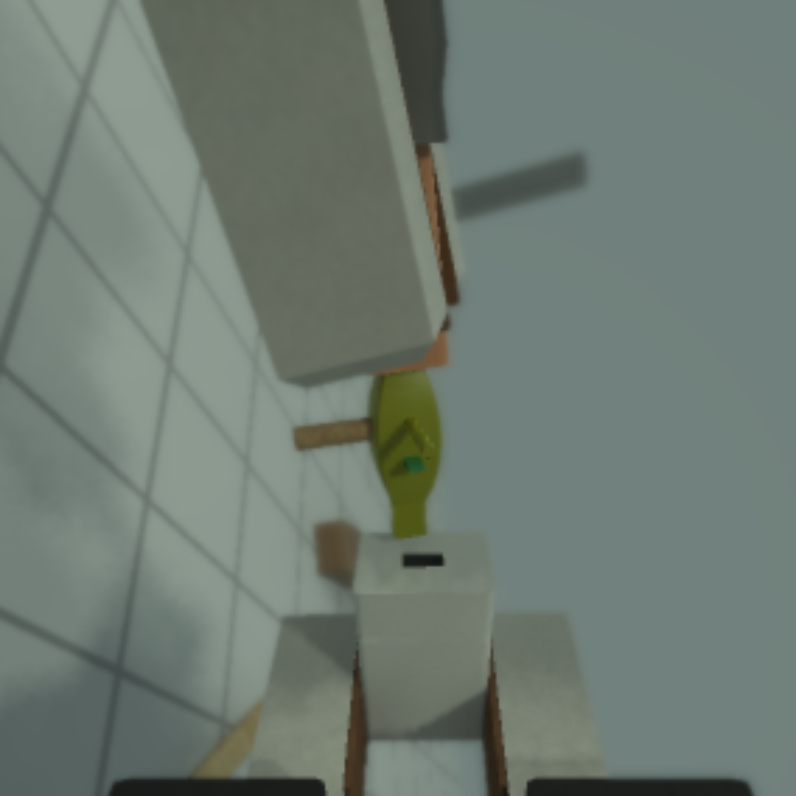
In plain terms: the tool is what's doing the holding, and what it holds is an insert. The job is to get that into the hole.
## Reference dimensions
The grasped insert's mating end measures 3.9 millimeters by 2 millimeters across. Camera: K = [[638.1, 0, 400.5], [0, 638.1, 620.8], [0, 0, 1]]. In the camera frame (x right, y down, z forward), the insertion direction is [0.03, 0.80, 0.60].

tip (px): x=409, y=533
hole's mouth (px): x=423, y=560
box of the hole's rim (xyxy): [403, 554, 442, 566]
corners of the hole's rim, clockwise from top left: x=404, y=554, x=441, y=554, x=442, y=565, x=403, y=566
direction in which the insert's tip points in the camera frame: [0.06, 0.80, 0.60]
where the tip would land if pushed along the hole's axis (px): x=409, y=541
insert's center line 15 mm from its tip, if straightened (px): x=406, y=408
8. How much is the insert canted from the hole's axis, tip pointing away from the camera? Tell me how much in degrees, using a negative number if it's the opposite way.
0
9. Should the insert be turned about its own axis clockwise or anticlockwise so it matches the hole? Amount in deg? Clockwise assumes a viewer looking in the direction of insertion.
Unclear from this view: probably between 30° clockwise and 7° anticlockwise. I'd look again from closer, or from another side.
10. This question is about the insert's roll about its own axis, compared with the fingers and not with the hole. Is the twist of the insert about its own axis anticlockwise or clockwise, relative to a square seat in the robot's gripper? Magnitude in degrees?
Can't tell exactly from this view: somewhere between 1° anticlockwise and 39° anticlockwise. A closer look or another angle would help.
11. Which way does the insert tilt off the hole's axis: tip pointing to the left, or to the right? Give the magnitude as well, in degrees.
right, 1°
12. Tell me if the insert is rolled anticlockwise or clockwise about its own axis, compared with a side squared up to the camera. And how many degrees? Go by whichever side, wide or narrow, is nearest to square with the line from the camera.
Can't tell exactly from this view: probably between 21° clockwise and 17° anticlockwise. I'd look again from closer, or from another side.
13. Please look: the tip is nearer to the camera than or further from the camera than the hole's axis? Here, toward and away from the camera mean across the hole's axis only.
further
